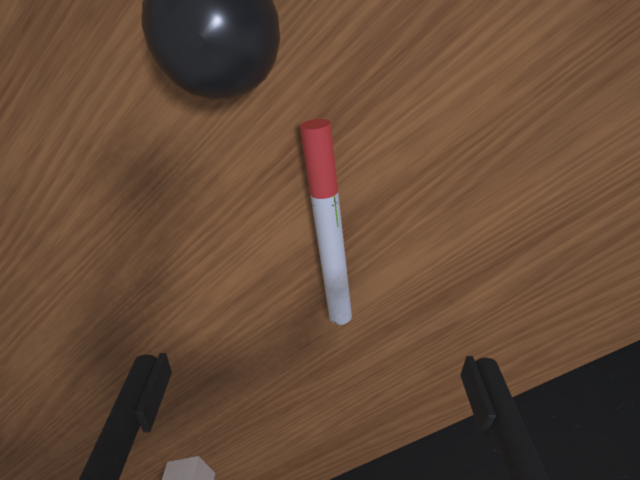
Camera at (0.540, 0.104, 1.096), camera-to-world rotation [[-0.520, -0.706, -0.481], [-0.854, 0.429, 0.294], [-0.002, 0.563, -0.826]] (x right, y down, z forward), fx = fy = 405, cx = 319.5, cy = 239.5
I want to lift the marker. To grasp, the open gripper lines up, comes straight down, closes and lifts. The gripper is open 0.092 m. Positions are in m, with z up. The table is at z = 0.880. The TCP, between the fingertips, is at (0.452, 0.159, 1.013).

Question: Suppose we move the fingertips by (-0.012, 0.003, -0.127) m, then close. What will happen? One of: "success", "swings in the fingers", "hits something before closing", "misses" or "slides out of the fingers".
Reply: success

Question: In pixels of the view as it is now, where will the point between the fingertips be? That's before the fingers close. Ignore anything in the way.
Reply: (323, 201)

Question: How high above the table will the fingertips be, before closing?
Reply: 0.006 m
